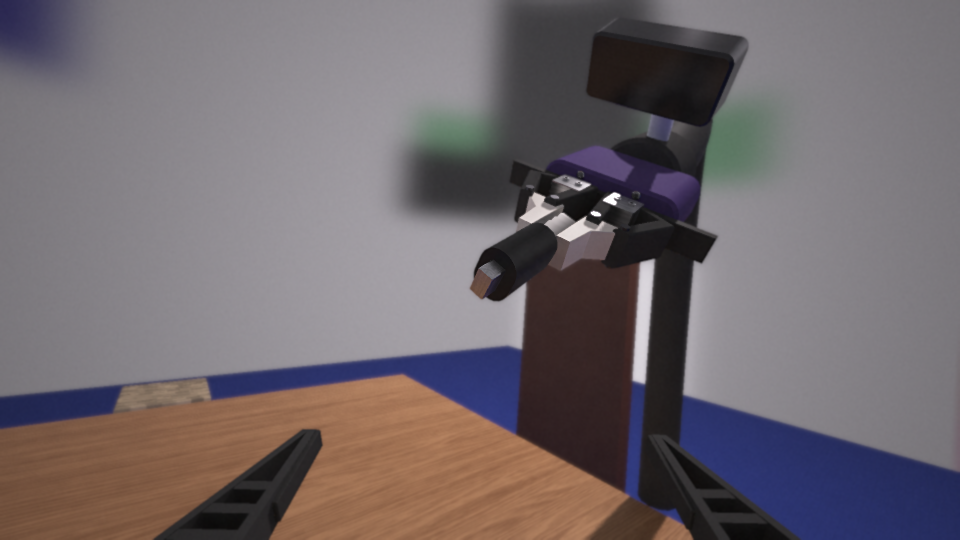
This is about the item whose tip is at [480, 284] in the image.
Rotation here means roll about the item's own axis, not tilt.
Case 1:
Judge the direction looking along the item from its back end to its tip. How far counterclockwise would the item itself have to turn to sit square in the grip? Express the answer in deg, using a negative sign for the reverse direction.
-14.3

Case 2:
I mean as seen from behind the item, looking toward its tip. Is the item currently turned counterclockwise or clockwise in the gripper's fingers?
Counterclockwise

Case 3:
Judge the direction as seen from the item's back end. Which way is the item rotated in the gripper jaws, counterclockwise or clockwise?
Counterclockwise

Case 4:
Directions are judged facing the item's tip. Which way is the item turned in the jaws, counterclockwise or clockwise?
Clockwise
